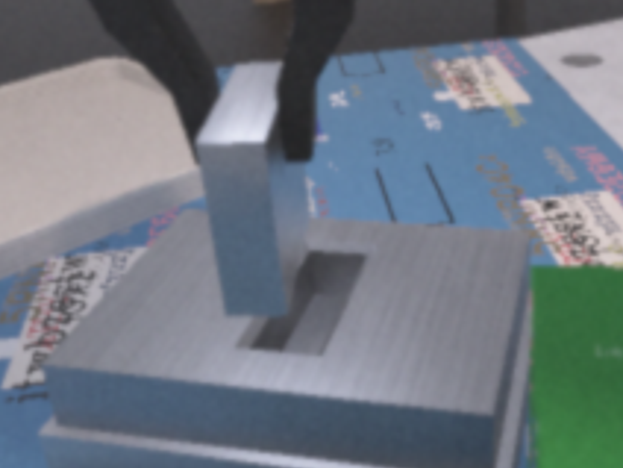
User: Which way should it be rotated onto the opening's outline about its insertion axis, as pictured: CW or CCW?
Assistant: CW
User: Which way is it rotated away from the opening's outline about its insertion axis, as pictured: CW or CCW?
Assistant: CCW
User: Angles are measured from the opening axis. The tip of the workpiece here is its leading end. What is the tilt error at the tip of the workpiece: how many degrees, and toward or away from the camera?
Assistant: 2° away from the camera
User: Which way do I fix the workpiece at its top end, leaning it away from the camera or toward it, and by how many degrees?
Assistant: Away from the camera, 2°
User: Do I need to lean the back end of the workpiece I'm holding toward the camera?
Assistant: No.
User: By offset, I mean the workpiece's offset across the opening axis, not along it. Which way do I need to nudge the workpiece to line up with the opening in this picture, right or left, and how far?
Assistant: Right, 7.9 mm
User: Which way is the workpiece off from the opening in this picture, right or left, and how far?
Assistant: Left, 7.9 mm
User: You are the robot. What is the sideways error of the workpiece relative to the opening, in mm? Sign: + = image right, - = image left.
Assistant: -7.9 mm
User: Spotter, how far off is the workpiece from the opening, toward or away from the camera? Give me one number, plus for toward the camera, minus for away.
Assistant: +4.7 mm
